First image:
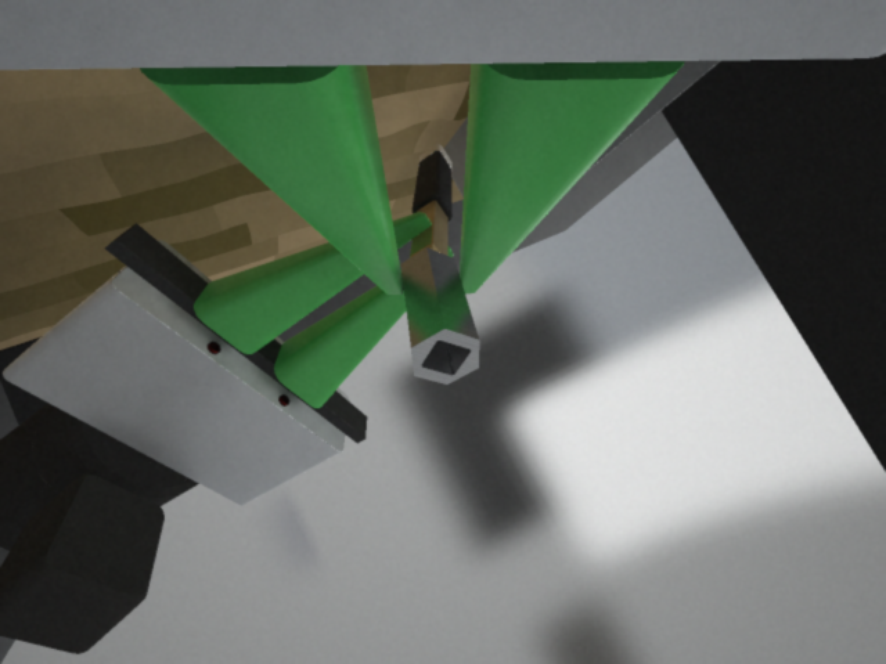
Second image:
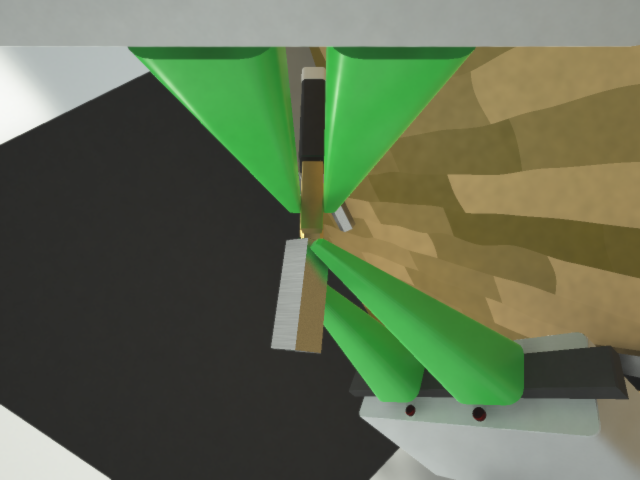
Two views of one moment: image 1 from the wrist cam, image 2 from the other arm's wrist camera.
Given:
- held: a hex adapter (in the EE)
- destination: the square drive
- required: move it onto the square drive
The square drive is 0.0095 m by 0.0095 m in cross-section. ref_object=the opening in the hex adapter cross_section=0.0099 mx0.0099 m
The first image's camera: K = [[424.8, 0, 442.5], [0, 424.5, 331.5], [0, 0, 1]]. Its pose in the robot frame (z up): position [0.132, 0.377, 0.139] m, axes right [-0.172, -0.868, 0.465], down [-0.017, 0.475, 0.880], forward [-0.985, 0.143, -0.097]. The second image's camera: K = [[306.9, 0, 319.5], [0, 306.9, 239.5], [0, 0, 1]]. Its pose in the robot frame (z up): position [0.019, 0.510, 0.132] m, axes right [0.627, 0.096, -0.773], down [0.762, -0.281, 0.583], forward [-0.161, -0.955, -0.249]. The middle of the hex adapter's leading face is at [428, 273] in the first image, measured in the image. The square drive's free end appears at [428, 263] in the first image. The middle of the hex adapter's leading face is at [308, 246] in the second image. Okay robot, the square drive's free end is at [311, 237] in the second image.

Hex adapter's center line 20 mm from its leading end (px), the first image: [436, 311]
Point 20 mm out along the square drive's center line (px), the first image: [426, 298]
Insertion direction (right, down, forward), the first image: [0.01, -0.64, 0.77]
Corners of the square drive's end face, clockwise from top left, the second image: [301, 232], [321, 232], [321, 241], [302, 241]
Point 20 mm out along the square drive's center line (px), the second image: [311, 284]
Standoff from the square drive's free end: 4 mm
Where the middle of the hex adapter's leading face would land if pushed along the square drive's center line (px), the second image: [308, 236]
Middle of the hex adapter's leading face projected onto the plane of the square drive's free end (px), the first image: [429, 266]
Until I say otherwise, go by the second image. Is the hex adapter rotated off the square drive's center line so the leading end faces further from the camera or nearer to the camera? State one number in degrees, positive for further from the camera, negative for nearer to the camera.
-6.8
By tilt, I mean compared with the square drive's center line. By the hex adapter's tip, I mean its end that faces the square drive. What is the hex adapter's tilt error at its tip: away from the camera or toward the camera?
The tip is off by 6.8° toward the camera.
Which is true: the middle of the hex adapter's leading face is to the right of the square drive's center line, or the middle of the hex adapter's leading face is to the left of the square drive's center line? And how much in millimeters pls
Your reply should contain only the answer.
Left, 1 mm
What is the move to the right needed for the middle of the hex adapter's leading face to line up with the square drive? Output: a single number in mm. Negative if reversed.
1
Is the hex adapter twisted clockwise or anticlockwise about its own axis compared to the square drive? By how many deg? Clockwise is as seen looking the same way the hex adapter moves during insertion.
Anticlockwise, 28.8°
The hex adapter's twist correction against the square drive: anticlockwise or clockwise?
The twist correction is clockwise.
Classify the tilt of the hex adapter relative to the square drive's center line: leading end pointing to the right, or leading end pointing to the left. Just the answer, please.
Right
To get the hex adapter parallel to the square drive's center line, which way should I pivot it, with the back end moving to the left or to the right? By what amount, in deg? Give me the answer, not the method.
Right, 5.1°
